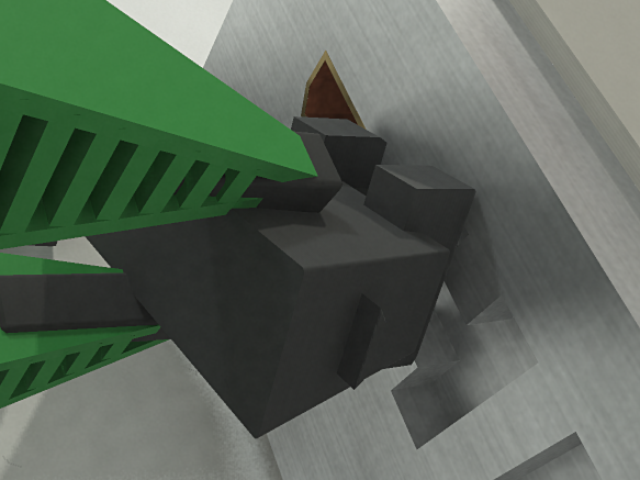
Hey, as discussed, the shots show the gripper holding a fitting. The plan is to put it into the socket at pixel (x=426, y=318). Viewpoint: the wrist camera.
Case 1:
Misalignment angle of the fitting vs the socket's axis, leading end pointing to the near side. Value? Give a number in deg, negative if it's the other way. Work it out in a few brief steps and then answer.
Leading end at (384, 236)
30 mm back along its center line: (176, 245)
If it were straight, that would be at (165, 254)
The difference has a component of 10.8 px to the near side
At about 3.67 px/mm, that's 10.8 / 3.67 = 2.9 mm
Its rear end leans asin(2.9 / 30) = 6° that way, so its leading end points to the far side
=> -6
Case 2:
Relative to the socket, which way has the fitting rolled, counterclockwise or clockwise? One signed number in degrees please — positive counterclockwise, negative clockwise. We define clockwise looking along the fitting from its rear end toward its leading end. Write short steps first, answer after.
Across its leading end, its midline runs from (360, 311) to (410, 155)
Matched to the socket, that would run from (339, 282) to (437, 183)
So it's rolled about 29° counterclockwise
=> 29
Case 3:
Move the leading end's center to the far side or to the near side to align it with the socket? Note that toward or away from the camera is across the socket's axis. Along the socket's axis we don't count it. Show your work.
Leading end at (384, 236), socket at (426, 318)
Gap along the axis ≈ 1.7 mm
Pushed straight in, it lands at (395, 236)
Its miss has a component of 20.8 px to the far side
Scale that way ≈ 5.24 px/mm
Offset = 20.8 / 5.24 = 4.0 mm
=> Near side
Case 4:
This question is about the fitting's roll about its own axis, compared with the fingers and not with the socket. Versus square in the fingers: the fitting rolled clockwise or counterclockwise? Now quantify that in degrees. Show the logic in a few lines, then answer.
Across its leading end, its midline runs from (360, 311) to (410, 155)
Square in the fingers, that would run from (339, 282) to (437, 183)
So it's rolled about 29° counterclockwise
=> 29° counterclockwise
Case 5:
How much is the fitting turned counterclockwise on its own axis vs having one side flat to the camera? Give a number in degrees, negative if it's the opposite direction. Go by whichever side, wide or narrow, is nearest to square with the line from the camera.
-28
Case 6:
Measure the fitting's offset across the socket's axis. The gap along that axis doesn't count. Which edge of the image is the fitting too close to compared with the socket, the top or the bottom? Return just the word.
top
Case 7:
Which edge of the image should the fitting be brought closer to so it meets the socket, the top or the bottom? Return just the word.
bottom
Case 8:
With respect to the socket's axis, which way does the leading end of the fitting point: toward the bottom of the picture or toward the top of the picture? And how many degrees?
1° down
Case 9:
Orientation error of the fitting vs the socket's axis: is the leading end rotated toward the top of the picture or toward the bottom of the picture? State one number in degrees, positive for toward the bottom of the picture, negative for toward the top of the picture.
1
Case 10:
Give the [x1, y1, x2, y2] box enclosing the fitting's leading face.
[314, 131, 474, 346]
